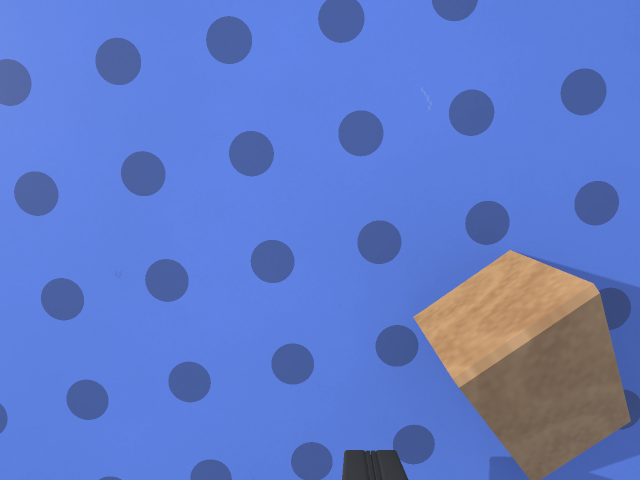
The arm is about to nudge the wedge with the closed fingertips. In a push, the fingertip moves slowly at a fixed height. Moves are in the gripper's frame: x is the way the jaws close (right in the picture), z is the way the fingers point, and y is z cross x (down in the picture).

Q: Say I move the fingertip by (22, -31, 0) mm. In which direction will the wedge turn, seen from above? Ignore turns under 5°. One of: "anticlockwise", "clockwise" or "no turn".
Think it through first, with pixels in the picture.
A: The push goes from (370, 479) to (472, 342).
In the picture, it goes mostly up.
The center of mass is at (524, 363). Projected to the push's height, it's at (533, 371).
The push's line passes left of the center of mass.
Pushing up, left of the center of mass, turns it clockwise.
Answer: clockwise
